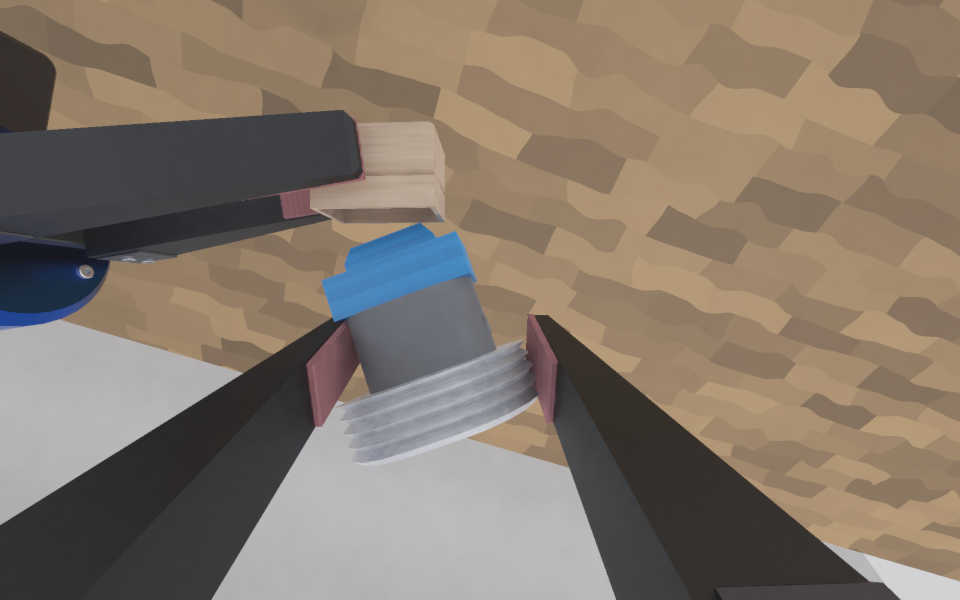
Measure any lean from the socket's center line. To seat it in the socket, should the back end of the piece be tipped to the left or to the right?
left
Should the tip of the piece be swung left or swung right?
It should be swung right.
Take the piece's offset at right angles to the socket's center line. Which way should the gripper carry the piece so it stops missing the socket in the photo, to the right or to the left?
It should carry it to the left.
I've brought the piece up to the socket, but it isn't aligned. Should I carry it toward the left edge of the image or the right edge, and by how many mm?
The left edge, 2.3 mm
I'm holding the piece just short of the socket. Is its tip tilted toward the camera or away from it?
Away from the camera.
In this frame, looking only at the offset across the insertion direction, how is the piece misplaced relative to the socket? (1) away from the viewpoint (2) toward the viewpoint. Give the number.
1
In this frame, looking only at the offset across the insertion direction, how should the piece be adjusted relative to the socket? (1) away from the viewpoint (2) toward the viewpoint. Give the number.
2
